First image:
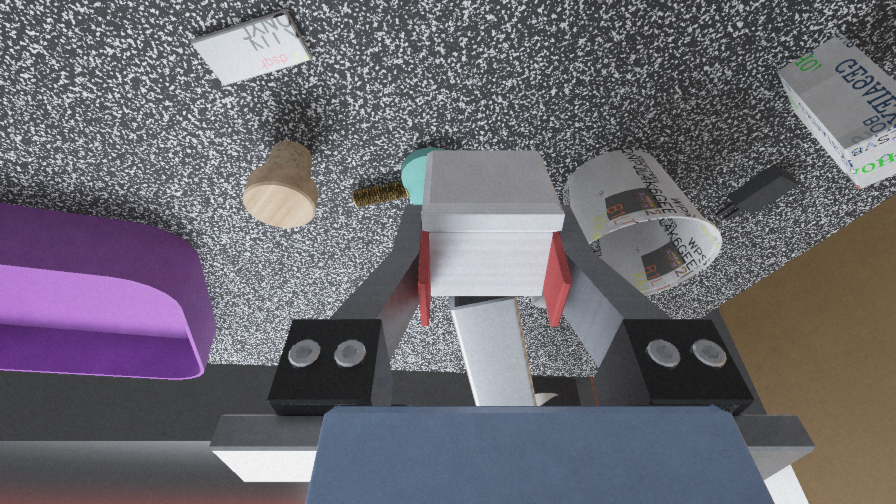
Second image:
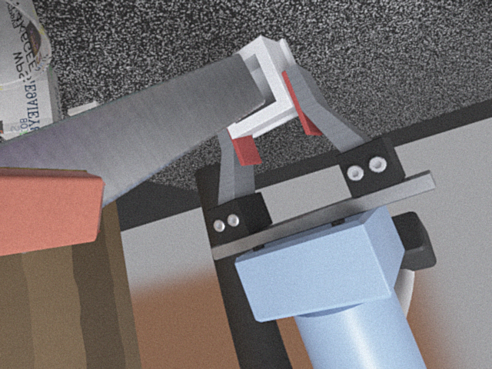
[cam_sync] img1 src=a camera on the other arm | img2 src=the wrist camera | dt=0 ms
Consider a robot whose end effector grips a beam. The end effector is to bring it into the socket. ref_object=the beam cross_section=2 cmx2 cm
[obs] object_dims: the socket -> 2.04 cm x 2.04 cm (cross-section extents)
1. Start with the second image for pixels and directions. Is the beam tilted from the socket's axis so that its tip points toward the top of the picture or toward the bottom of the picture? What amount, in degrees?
up, 16 deg
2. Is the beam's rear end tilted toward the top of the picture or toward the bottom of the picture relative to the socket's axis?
down
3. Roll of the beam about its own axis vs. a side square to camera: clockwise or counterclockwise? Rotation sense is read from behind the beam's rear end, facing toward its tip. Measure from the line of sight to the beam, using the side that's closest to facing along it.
counterclockwise
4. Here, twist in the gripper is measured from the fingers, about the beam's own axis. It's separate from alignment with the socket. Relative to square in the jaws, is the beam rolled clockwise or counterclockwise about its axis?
counterclockwise
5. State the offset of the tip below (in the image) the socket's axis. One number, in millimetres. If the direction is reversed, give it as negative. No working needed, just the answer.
0.0
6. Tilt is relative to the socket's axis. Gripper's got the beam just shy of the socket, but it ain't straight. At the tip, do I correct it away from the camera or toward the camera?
Away
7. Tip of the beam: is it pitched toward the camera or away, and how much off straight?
Toward, 6°
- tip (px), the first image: [480, 287]
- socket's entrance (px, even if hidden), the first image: [482, 262]
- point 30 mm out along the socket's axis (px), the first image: [478, 331]
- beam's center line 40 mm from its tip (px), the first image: [502, 383]
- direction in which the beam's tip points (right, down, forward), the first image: [-0.23, -0.88, -0.42]
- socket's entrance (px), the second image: [245, 90]
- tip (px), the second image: [234, 89]
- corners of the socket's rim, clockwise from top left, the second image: [215, 79], [255, 53], [276, 101], [235, 124]
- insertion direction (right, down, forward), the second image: [0.44, -0.23, 0.87]
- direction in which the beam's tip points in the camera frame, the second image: [0.51, -0.48, 0.72]
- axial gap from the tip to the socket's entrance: 9.9 mm
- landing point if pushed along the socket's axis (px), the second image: [245, 90]
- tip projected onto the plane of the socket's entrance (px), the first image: [482, 262]
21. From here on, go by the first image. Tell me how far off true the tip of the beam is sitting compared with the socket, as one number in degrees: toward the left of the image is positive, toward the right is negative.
14°
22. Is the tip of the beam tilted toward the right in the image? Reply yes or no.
no
